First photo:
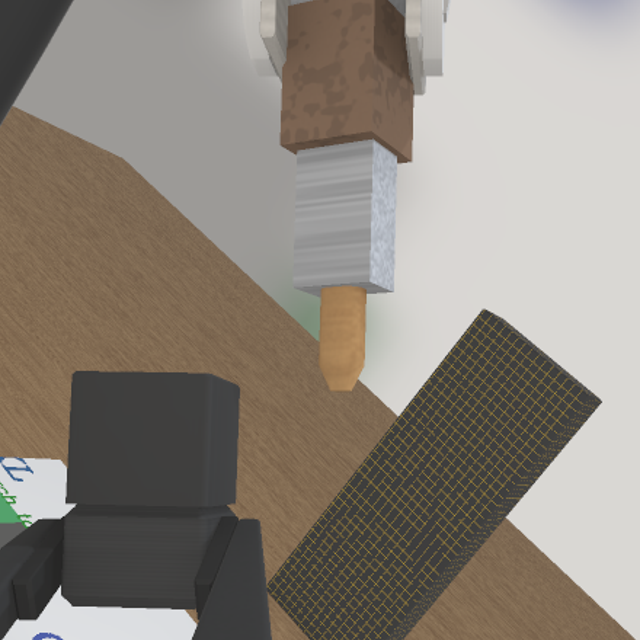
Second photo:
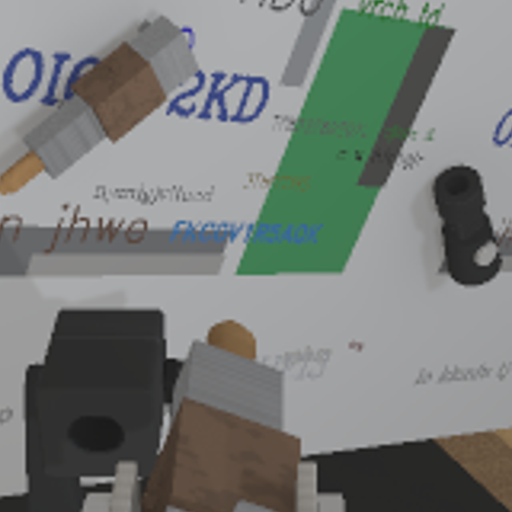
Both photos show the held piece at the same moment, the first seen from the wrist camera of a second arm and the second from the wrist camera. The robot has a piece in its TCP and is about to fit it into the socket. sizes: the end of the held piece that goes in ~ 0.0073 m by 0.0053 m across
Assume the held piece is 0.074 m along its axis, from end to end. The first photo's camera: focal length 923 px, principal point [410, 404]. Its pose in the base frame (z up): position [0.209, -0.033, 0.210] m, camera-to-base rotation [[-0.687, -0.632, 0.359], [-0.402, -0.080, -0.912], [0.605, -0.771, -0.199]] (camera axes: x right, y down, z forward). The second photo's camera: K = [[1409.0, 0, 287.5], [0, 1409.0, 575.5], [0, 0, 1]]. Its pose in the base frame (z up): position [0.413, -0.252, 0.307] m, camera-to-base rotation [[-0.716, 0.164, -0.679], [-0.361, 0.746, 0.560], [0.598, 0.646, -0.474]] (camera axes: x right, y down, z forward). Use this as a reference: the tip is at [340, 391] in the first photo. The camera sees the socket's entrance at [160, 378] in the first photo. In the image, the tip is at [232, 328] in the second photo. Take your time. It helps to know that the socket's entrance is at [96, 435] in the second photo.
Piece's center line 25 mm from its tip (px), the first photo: [345, 231]
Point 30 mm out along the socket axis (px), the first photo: [170, 160]
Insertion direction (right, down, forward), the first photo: [-0.02, 1.00, -0.08]
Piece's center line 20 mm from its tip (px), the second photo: [227, 394]
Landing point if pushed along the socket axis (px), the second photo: [232, 326]
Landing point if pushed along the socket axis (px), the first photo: [340, 394]

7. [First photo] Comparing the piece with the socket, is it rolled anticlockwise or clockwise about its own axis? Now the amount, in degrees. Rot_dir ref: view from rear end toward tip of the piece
22.1 deg clockwise

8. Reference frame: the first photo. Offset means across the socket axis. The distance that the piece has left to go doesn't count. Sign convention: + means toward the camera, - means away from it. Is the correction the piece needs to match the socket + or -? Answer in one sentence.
The correction is +.

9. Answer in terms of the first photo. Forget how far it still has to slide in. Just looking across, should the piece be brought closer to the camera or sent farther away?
closer

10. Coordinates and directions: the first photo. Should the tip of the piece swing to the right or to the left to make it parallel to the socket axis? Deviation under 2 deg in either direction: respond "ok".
ok

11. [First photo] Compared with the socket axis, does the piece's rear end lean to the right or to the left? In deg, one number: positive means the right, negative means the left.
0.0

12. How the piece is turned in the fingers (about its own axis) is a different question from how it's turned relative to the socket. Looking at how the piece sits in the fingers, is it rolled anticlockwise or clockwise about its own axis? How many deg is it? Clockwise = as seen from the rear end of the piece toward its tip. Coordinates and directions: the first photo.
22.1 deg clockwise
